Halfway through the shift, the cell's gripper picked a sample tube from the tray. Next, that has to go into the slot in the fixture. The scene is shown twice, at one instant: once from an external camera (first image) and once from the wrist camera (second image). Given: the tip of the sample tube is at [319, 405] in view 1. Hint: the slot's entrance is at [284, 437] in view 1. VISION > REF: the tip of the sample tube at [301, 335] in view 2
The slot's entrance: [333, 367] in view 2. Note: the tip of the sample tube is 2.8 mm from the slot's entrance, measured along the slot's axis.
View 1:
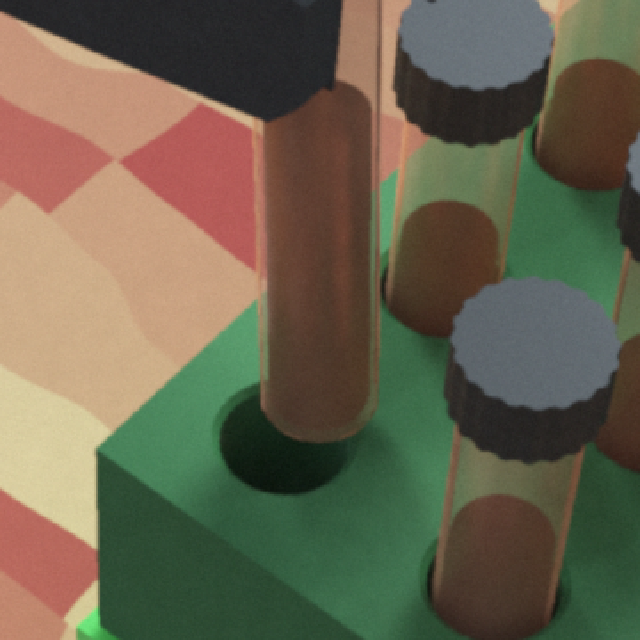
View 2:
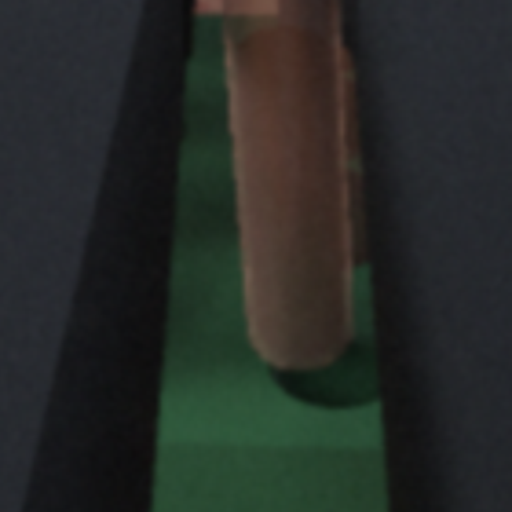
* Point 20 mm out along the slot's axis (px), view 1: [293, 306]
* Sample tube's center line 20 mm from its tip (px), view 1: [318, 245]
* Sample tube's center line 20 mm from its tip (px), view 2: [291, 180]
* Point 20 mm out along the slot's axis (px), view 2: [341, 196]
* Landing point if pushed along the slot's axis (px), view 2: [300, 358]
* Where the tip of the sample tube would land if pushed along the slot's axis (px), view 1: [318, 422]
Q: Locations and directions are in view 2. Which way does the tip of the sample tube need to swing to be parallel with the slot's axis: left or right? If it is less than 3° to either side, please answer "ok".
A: Left
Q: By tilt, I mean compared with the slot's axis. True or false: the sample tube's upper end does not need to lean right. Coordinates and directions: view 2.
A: false
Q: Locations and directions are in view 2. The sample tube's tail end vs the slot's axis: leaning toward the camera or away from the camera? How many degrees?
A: Toward, 8°
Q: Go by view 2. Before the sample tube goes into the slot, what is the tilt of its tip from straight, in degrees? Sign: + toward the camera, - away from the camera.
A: -8°
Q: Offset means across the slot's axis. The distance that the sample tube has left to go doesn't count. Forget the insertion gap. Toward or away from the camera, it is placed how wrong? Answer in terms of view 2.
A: Too far away from the camera
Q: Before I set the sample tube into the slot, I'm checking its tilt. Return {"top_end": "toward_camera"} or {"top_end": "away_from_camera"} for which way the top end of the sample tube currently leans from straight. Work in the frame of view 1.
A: {"top_end": "away_from_camera"}
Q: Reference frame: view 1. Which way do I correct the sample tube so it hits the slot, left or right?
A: left
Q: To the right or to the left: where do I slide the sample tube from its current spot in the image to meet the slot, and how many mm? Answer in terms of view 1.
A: To the left, 3.1 mm
